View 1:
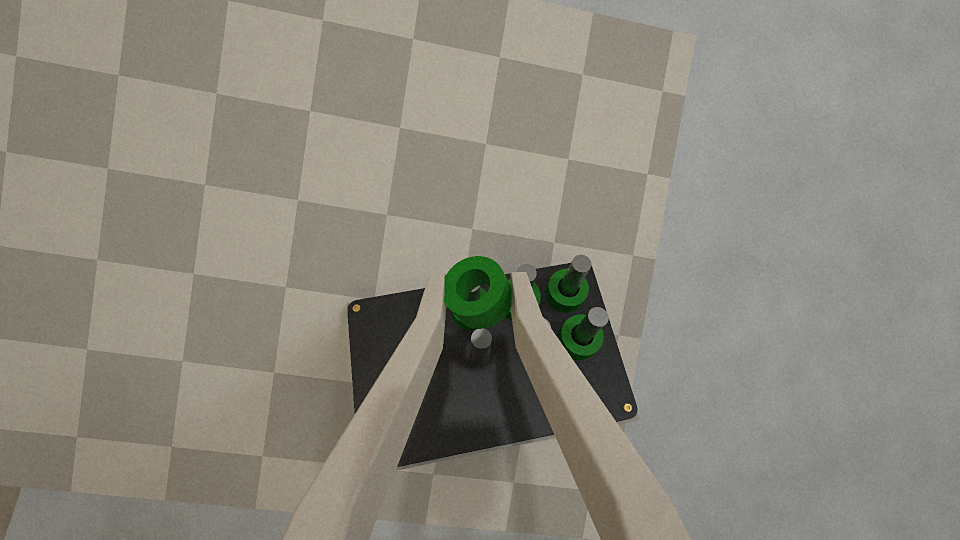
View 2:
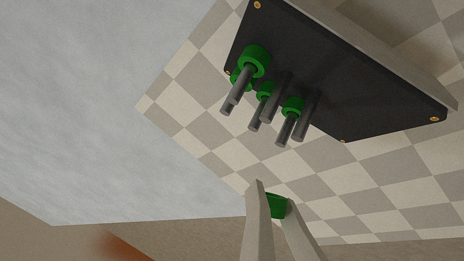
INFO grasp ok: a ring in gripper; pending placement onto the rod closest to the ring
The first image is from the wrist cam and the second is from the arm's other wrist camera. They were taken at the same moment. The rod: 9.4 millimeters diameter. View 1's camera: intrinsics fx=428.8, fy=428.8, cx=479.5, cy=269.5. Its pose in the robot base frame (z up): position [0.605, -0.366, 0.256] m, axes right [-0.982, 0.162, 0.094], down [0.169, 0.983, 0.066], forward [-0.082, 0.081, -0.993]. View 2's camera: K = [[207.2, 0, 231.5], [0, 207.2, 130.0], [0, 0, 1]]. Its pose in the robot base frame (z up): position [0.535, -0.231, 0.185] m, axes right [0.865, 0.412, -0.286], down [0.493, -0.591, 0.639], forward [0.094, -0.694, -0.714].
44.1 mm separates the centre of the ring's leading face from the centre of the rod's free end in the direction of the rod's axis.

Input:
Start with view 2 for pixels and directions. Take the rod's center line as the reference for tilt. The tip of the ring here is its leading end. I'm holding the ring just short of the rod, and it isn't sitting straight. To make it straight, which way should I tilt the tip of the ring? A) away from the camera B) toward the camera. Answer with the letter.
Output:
A
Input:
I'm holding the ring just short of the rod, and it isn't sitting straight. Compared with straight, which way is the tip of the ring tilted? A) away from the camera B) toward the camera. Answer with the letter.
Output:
B
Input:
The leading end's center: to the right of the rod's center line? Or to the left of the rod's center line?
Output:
left
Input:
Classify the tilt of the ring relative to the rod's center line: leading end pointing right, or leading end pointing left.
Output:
left
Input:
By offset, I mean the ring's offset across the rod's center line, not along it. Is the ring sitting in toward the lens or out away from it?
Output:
out
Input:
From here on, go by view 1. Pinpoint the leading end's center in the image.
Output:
x=483, y=299
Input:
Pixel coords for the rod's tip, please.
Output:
x=481, y=338
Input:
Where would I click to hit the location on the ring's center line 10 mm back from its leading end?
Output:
x=474, y=287
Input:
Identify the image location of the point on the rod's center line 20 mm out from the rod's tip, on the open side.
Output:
x=482, y=326
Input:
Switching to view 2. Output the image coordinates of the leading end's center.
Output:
x=271, y=194
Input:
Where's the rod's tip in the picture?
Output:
x=296, y=139
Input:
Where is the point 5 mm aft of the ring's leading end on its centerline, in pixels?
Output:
x=269, y=202
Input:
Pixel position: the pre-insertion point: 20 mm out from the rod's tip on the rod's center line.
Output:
x=286, y=163
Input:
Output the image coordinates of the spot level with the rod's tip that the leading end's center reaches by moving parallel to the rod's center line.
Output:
x=294, y=139
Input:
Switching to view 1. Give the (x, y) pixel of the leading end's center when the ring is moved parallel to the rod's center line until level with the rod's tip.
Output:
x=481, y=332
